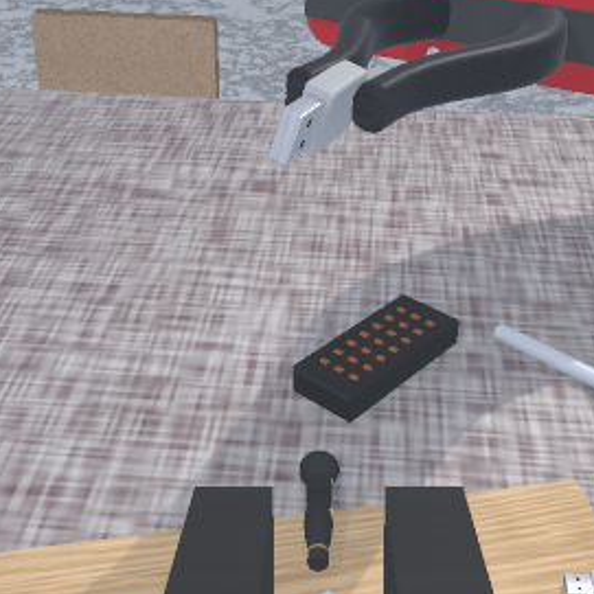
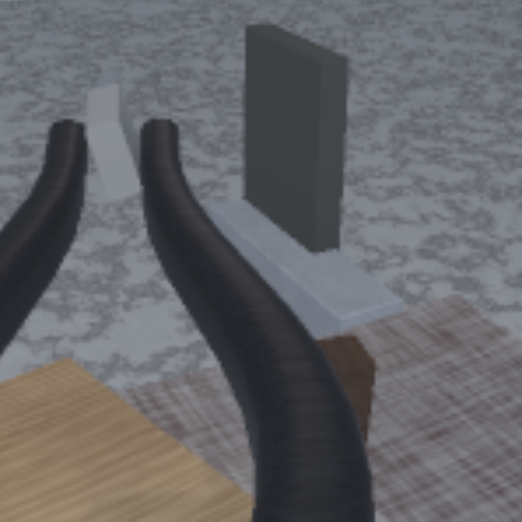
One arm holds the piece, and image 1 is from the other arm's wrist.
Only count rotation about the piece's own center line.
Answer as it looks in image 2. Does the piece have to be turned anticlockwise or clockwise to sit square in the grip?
clockwise
